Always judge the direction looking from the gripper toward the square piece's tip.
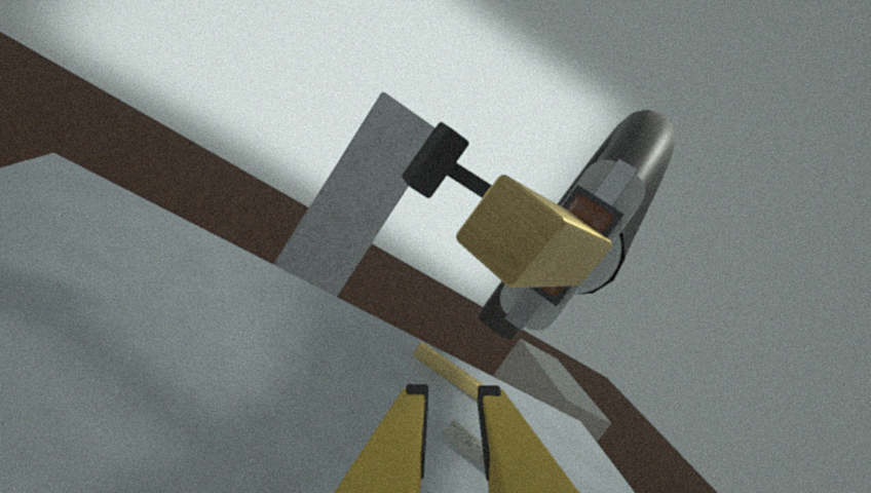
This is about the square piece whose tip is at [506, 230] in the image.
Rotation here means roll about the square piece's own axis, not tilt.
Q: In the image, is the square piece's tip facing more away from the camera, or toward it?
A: Toward
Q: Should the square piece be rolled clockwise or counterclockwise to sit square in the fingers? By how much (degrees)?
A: Clockwise, 4 deg
